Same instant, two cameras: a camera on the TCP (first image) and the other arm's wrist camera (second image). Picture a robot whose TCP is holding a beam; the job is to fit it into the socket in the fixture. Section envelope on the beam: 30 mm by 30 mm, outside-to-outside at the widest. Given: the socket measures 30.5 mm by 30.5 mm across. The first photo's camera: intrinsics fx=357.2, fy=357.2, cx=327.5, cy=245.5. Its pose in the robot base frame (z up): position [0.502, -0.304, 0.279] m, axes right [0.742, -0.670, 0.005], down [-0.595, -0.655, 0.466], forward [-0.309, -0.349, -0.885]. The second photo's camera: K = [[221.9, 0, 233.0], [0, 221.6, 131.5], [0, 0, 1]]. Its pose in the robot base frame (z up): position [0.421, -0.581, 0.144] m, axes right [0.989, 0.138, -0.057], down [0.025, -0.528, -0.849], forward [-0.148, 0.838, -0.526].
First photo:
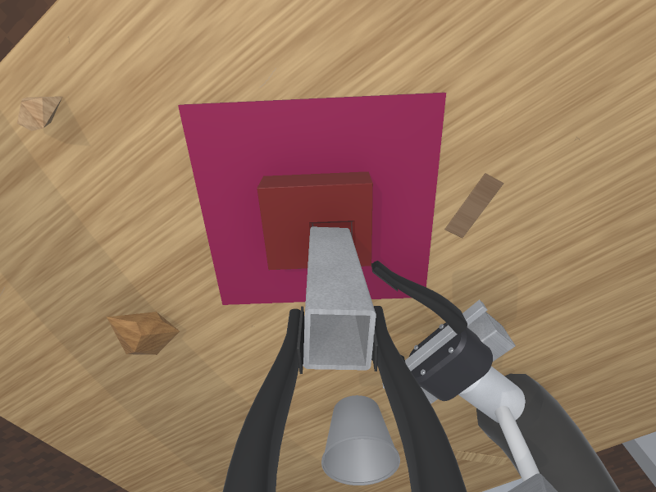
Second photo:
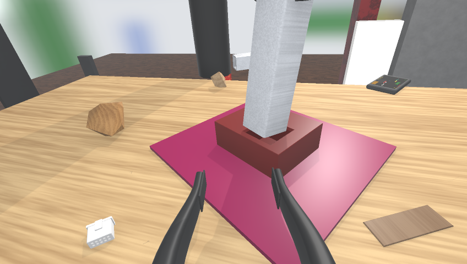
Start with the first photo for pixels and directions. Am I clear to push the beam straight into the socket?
No. Tilt the beam's rear end 9 degrees away from the camera, pivoting on its tip. Turn it 5 degrees counterclockwise, as seen from its rear end. Move the beam 2.9 mm right and 2.2 mm toward the camera. Then slide it straight in.

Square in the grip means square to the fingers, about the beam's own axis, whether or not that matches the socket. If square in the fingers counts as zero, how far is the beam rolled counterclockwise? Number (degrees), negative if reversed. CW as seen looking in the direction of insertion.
-5
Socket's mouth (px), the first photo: [332, 241]
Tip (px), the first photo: [329, 246]
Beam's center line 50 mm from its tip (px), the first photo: [331, 271]
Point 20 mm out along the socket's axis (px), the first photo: [333, 254]
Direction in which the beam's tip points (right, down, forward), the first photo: [-0.03, -0.32, 0.95]
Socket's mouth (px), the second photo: [268, 130]
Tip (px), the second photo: [264, 127]
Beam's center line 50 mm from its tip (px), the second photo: [272, 74]
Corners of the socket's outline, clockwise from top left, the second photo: [245, 130], [266, 119], [291, 129], [270, 143]
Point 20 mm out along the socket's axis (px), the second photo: [268, 111]
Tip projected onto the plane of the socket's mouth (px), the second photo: [264, 130]
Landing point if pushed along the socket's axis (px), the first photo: [329, 244]

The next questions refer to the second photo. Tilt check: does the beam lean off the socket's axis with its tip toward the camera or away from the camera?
Toward

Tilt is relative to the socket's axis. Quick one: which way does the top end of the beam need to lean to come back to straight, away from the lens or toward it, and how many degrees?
Toward the lens, 6°
